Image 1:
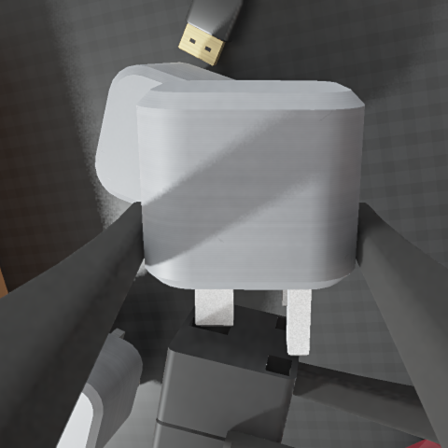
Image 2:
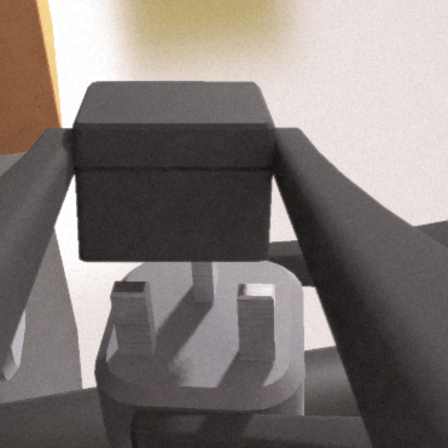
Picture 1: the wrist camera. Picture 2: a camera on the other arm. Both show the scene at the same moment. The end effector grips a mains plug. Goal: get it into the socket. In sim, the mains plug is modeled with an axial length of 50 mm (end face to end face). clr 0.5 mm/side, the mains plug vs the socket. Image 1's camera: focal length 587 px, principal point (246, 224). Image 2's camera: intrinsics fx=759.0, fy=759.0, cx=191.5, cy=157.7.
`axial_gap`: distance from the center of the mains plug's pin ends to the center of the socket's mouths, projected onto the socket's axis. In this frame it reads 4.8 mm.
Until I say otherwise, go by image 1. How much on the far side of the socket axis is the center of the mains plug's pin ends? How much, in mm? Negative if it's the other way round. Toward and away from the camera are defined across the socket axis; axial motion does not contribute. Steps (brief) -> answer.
Image 1: leading end at (249, 323), socket at (242, 333)
Image 2: leading end at (197, 253), socket at (173, 226)
Let g be the gap along the axis, d the offset away from image 1's camera, and s the offset to the right in image 1
s ≈ 1.2 mm
In image 1 it looks 2.5 mm out along the axis: 0.91 g + 0.41 d = 2.5
In image 2 it looks 4.4 mm across the axis (right is positive): -1.0 d - 0.06 s = 4.4
Solving: g = 4.8 mm, d = -4.5 mm
Answer: -4.5
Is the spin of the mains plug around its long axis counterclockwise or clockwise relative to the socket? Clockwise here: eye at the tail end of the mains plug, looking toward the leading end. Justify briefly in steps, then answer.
Across its leading end, its midline runs from (196, 322) to (302, 323)
Matched to the socket, that would run from (197, 319) to (302, 326)
So it's rolled about 8° counterclockwise
Answer: counterclockwise
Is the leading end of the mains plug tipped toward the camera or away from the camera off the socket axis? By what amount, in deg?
away, 4°
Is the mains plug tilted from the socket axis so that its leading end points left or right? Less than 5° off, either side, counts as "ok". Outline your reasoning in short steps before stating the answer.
Leading end at (249, 323)
50 mm back along its center line: (250, 86)
If it were straight, that would be at (297, 90)
The difference has a component of 46.1 px left
At about 5.15 px/mm, that's 46.1 / 5.15 = 9.0 mm
Its tail end leans asin(9.0 / 50) = 10° that way, so its leading end points right
Answer: right
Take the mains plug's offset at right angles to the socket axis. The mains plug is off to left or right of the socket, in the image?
Right
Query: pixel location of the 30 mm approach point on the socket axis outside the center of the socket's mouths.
(267, 206)
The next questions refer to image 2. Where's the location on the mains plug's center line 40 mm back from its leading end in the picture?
(210, 404)
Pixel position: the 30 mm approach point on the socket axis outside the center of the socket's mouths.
(174, 364)
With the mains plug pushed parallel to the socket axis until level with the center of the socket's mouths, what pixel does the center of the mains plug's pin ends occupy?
(198, 230)
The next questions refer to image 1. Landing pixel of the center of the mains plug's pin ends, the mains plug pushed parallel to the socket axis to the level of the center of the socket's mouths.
(245, 343)
